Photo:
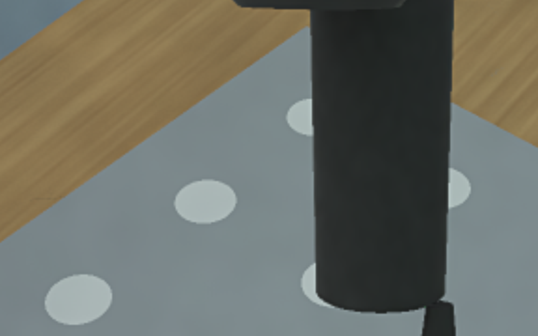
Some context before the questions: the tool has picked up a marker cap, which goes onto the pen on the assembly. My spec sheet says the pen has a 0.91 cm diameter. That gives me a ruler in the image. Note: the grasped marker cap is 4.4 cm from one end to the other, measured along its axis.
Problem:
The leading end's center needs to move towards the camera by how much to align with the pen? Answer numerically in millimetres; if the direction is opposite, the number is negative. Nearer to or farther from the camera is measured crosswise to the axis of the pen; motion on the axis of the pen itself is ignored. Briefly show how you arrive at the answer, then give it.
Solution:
Leading end at (380, 293), pen at (439, 305)
Gap along the axis ≈ 0.1 mm
Pushed straight on, it lands at (380, 294)
Its miss has a component of 9.4 px further from the camera
Scale that way ≈ 3.09 px/mm
Offset = 9.4 / 3.09 = 3.0 mm
=> 3.0

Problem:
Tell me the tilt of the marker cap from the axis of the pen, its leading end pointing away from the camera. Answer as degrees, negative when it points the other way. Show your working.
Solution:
Leading end at (380, 293)
20 mm back along its center line: (381, 89)
If it were straight, that would be at (381, 89)
The difference has a component of 0.0 px further from the camera
At about 1.37 px/mm, that's 0.0 / 1.37 = 0.0 mm
Its tail end leans asin(0.0 / 20) = 0° that way
=> 0

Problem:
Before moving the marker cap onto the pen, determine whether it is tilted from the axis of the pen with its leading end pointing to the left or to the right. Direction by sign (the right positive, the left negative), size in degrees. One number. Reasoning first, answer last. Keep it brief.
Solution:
Leading end at (380, 293)
20 mm back along its center line: (381, 89)
If it were straight, that would be at (381, 89)
The difference has a component of 0.0 px to the right
At about 10.67 px/mm, that's 0.0 / 10.67 = 0.0 mm
Its tail end leans asin(0.0 / 20) = 0° that way
=> 0

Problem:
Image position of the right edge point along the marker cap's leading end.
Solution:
(445, 294)

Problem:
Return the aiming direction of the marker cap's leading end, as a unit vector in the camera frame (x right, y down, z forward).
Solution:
[0.00, 0.92, 0.40]

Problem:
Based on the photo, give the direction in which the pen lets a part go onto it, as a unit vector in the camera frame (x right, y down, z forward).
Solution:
[0.00, 0.92, 0.40]

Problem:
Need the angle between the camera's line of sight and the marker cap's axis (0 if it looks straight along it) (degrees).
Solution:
72 degrees

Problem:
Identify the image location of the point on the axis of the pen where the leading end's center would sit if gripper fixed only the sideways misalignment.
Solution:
(439, 303)
